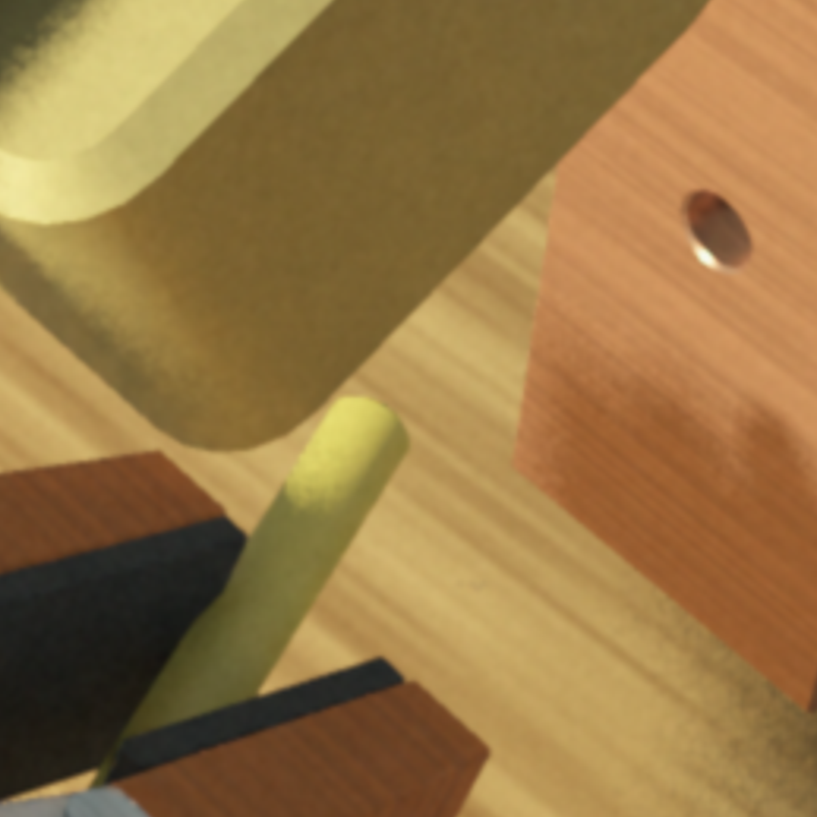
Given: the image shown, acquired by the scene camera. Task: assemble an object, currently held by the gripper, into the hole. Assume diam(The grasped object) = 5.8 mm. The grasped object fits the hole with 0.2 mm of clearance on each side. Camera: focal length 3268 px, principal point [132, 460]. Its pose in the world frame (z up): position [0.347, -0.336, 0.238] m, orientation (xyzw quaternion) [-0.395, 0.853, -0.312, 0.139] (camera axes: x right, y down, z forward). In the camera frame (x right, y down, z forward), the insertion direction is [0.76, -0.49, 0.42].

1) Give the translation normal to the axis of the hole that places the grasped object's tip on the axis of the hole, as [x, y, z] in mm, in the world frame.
[0.1, 0.0, -4.8]
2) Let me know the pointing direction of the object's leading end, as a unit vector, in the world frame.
[0.37, -0.93, 0.02]
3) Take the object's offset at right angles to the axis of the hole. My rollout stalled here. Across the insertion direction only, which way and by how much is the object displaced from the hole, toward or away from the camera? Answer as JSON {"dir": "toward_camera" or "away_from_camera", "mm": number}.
{"dir": "toward_camera", "mm": 4.2}
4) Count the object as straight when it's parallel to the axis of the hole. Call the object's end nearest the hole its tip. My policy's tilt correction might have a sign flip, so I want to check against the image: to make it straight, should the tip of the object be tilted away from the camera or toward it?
The tip should be tilted toward the camera.
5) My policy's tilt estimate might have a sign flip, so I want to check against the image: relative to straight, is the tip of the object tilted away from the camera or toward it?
The tip is tilted away from the camera.
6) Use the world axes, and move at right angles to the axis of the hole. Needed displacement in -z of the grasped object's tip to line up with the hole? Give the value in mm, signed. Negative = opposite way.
4.8
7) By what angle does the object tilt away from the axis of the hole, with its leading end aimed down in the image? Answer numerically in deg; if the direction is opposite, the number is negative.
-19
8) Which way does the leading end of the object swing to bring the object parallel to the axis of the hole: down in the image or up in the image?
down
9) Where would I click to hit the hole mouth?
[716, 231]
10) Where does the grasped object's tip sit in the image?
[375, 420]
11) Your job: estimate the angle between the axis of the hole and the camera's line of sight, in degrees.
54
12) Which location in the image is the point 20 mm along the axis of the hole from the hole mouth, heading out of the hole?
[518, 365]
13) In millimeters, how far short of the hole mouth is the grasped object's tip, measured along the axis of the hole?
34.1 mm
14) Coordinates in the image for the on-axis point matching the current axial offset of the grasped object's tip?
[370, 466]
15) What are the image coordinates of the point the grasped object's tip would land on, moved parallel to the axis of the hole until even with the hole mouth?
[727, 184]
